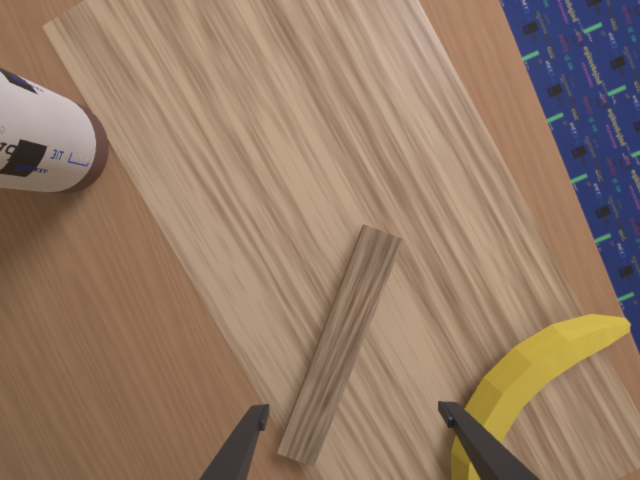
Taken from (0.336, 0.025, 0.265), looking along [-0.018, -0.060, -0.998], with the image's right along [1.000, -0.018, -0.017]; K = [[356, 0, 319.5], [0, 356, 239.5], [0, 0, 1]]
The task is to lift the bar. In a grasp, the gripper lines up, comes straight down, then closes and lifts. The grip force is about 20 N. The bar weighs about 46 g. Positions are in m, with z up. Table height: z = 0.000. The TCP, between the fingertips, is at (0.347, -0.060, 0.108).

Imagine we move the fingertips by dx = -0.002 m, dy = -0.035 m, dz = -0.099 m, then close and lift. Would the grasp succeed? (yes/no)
yes

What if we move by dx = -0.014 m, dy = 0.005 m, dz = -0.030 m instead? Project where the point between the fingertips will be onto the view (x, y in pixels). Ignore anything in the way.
(322, 369)

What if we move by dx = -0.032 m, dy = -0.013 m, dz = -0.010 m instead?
(285, 421)
